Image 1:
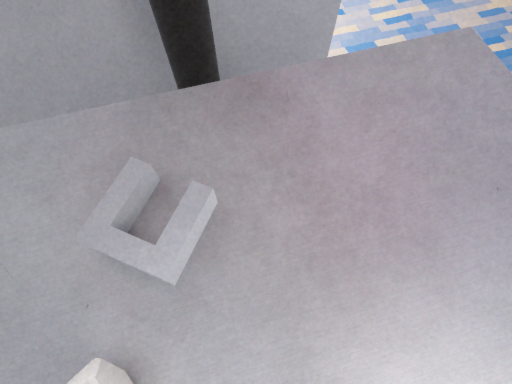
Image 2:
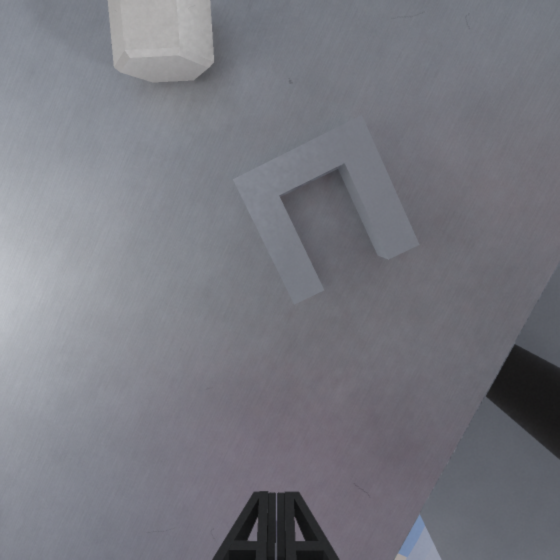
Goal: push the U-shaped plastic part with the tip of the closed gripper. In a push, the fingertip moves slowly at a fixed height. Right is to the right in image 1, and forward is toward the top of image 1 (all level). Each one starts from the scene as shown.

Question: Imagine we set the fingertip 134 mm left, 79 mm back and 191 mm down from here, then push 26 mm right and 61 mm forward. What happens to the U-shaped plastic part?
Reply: It slides, and turns clockwise by about 35° (seen from above).

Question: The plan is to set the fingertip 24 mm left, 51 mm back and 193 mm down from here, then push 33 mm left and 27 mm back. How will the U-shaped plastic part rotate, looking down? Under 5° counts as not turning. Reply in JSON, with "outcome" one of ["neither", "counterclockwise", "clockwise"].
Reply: {"outcome": "clockwise"}

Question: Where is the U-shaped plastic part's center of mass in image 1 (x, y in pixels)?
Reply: [148, 225]

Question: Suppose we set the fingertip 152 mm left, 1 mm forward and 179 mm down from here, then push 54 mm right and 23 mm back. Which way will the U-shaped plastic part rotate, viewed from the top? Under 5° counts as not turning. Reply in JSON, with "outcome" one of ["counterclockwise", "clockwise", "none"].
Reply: {"outcome": "none"}

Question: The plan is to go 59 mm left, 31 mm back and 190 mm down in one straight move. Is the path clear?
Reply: No.

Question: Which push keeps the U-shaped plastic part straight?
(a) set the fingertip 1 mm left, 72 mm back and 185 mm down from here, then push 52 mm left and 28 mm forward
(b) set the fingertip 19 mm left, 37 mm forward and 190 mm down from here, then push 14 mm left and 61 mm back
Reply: (a)

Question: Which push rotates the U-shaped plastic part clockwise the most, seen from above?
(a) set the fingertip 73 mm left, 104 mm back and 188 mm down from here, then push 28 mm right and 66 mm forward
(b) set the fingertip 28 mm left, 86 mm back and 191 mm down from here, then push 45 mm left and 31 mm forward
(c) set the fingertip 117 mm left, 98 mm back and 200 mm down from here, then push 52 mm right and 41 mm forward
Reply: (b)
